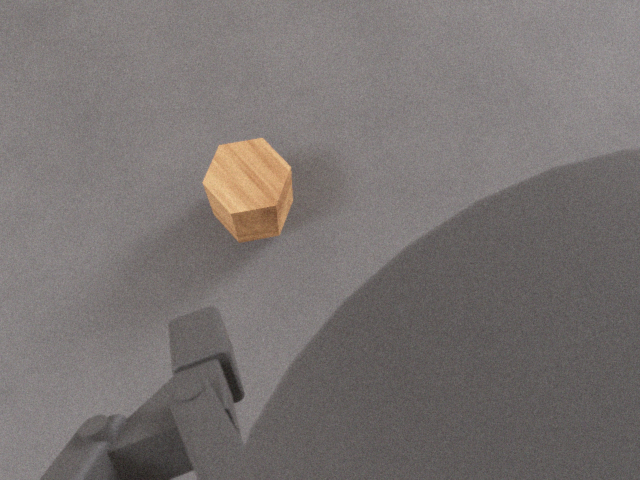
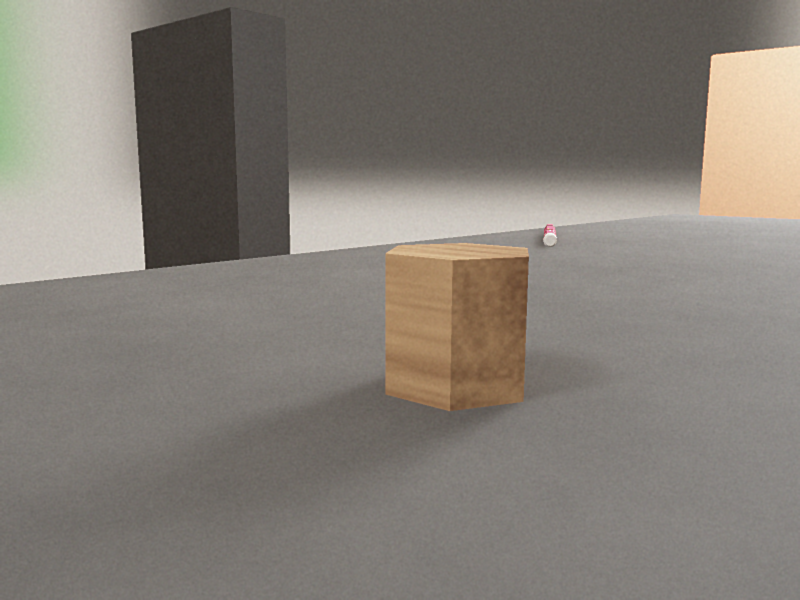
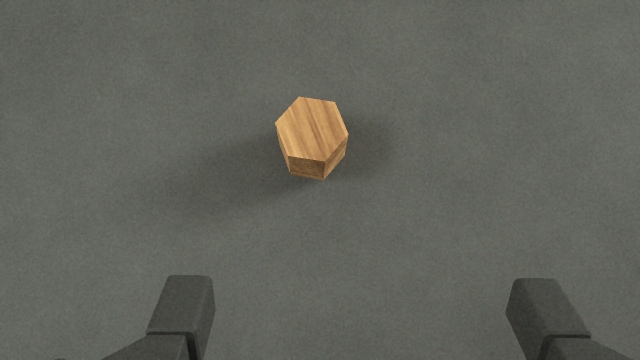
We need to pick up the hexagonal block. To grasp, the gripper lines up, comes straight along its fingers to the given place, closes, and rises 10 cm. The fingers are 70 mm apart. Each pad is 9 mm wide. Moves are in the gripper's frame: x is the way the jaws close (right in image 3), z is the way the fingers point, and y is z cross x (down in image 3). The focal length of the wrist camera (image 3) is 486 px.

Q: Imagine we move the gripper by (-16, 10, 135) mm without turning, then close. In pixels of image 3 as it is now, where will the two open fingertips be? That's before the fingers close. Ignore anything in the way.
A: (234, 117) and (377, 119)

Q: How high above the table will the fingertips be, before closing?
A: 24 mm

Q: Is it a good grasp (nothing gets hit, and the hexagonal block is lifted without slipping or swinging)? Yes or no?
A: Yes
